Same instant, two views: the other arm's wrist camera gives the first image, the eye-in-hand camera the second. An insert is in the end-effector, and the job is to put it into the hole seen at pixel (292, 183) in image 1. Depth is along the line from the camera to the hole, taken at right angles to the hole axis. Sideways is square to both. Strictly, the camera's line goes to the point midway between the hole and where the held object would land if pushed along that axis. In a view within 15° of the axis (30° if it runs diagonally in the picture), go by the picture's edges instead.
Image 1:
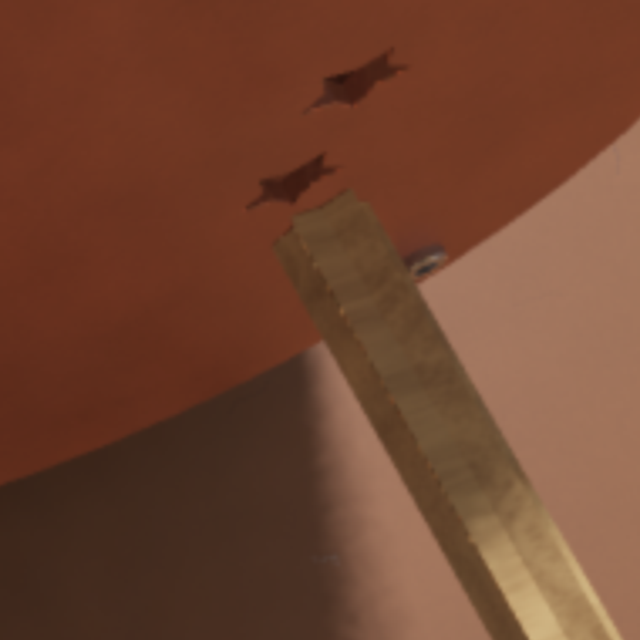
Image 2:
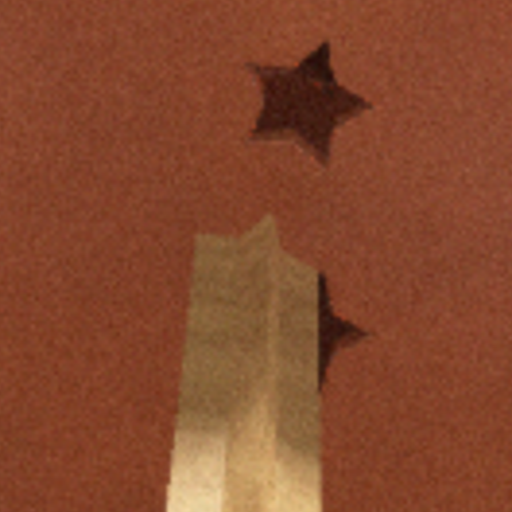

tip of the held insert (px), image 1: [318, 215]
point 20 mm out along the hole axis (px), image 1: [395, 380]
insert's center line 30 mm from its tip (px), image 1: [494, 524]
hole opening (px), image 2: [301, 334]
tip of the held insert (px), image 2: [251, 268]
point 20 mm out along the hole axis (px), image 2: [289, 465]
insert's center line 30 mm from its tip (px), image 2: [240, 476]
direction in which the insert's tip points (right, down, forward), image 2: [-0.01, -0.23, 0.97]
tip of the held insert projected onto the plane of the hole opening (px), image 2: [256, 233]
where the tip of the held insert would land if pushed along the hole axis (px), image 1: [284, 151]
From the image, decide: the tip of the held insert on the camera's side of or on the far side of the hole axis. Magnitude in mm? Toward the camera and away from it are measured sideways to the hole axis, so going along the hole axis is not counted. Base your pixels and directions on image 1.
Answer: camera's side, 8.4 mm
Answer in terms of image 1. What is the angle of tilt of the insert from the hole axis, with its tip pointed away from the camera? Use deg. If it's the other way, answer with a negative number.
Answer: -1
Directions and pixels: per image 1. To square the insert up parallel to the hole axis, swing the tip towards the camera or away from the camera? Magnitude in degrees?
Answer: away, 1°
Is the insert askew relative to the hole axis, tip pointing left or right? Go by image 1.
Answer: left
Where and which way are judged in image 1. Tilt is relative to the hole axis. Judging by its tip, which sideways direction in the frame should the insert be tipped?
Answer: Right
